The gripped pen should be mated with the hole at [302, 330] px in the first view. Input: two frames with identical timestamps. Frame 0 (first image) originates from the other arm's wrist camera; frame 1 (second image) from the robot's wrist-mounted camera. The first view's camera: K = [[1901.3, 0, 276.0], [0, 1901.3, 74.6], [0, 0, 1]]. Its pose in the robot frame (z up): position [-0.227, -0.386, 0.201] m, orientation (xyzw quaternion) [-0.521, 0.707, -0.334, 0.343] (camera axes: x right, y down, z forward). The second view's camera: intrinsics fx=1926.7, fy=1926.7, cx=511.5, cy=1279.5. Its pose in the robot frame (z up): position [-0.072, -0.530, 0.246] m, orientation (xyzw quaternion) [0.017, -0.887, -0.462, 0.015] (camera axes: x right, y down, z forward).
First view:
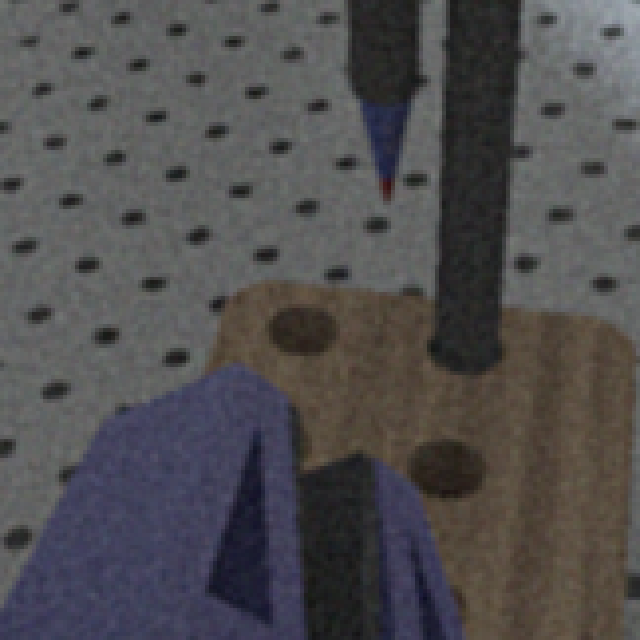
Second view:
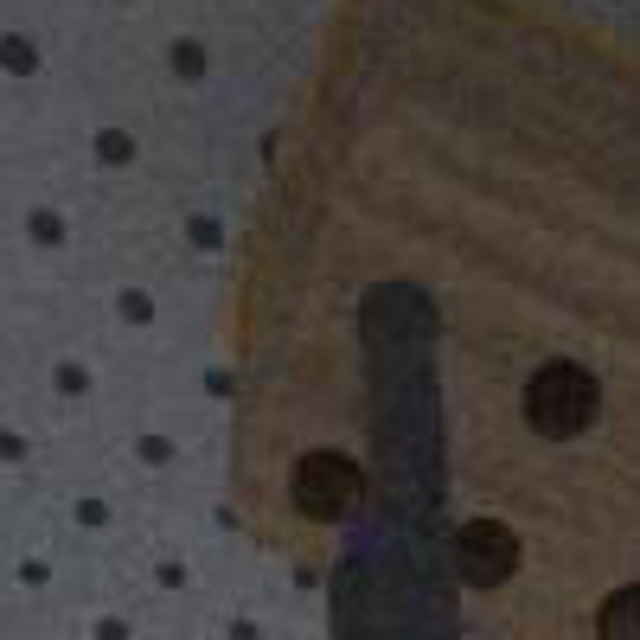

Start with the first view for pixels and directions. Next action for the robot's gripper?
Swing the gripped pen's back end 2° to the right and 3° further from the camera, pivoting on its leading end. Move the gripped pen 9 mm to the left and 1 mm further from the camera. Then push it straight in.
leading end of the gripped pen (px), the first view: (387, 202)
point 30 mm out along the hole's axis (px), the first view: (301, 120)
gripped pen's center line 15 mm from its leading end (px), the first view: (385, 94)
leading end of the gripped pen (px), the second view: (354, 493)
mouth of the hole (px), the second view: (326, 487)
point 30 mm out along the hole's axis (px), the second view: (327, 634)
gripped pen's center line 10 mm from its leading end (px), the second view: (361, 549)
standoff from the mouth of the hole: 19 mm
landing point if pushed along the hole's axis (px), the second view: (352, 404)
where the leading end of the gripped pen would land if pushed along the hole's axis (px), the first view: (384, 334)

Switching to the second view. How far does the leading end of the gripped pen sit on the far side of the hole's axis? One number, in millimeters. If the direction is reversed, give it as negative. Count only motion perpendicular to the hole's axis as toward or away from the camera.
-9

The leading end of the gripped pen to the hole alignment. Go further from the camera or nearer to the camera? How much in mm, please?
9 mm further

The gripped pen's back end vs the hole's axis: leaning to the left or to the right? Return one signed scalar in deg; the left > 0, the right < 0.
-3
